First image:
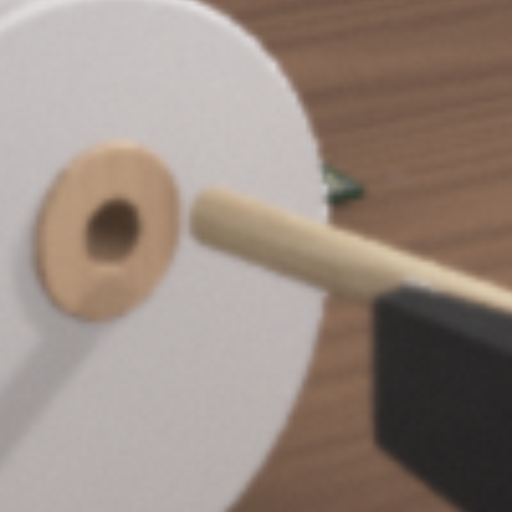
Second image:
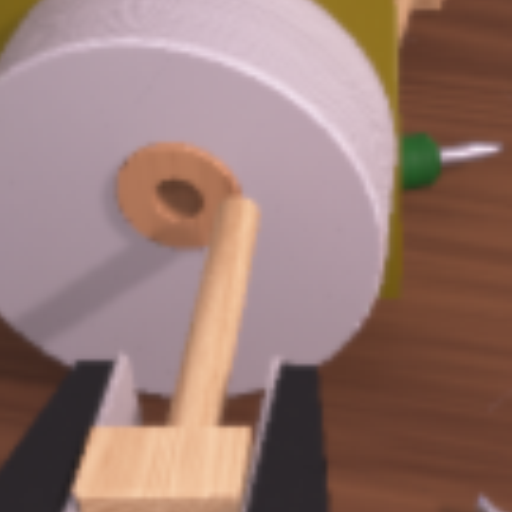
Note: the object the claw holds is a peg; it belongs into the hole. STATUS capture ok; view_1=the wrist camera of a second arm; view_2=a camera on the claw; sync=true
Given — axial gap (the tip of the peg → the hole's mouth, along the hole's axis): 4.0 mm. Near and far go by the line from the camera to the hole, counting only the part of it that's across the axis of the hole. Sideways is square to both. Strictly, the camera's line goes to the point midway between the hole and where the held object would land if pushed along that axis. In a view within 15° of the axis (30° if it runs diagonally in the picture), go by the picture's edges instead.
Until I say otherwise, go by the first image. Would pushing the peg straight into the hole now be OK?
No. Shift the peg 5 mm down in the image and 8 mm towards the camera. Then guide it straight in.
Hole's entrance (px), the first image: [113, 234]
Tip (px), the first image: [211, 215]
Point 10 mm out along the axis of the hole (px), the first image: [174, 260]
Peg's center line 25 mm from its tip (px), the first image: [381, 279]
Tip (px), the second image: [238, 214]
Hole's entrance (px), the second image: [178, 200]
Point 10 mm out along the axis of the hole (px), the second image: [164, 240]
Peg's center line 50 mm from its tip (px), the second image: [184, 467]
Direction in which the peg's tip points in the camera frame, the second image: [-0.02, -0.65, 0.76]
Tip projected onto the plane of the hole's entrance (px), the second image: [242, 198]
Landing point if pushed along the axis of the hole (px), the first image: [186, 206]
